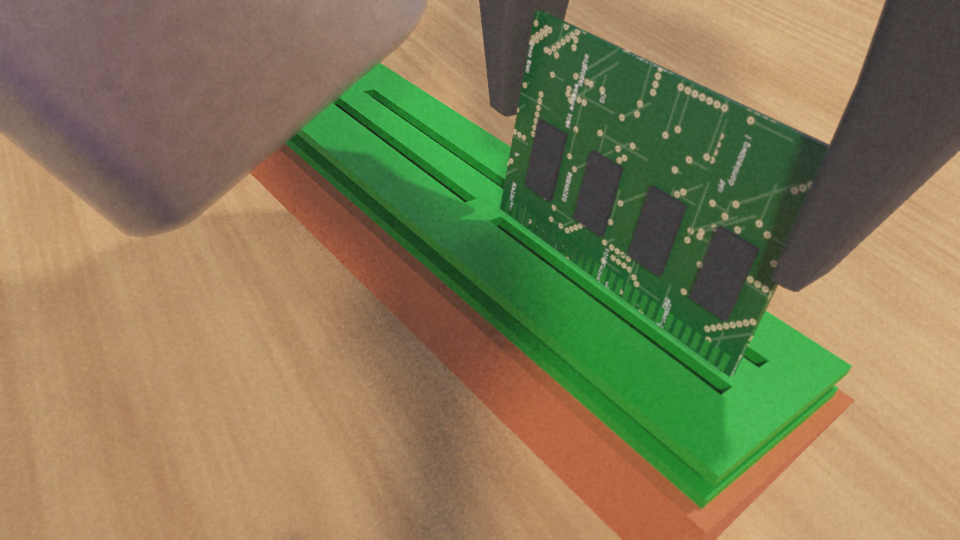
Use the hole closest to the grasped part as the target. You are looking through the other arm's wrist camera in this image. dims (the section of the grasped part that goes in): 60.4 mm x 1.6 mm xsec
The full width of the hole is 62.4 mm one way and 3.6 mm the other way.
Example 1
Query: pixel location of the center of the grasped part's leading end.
[603, 282]
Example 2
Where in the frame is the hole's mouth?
[596, 293]
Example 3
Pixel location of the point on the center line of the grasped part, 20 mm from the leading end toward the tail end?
[629, 194]
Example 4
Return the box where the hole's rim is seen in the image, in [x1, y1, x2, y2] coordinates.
[488, 216, 732, 395]
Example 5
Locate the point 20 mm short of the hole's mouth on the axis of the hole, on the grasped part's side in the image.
[621, 208]
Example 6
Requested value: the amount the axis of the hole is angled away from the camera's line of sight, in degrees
54
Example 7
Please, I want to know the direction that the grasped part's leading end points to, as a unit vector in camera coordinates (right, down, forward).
[-0.13, 0.80, 0.59]
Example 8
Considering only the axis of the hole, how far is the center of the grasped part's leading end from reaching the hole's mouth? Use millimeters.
3.4 mm
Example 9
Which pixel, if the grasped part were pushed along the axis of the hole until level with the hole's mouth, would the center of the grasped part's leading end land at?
[599, 295]
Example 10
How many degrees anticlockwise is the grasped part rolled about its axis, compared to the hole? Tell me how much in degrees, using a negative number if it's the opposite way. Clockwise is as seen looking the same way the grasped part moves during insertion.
0
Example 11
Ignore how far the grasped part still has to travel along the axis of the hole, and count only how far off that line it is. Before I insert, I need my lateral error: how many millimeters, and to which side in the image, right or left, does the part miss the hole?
0.6 mm, right
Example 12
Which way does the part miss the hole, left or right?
right
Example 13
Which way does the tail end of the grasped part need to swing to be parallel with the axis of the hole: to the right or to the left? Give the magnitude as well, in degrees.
0 degrees
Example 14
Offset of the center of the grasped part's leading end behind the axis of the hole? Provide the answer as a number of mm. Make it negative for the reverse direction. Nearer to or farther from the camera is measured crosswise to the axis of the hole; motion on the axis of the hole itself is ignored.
-0.4
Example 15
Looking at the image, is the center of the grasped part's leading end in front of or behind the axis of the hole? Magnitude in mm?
0.4 mm in front
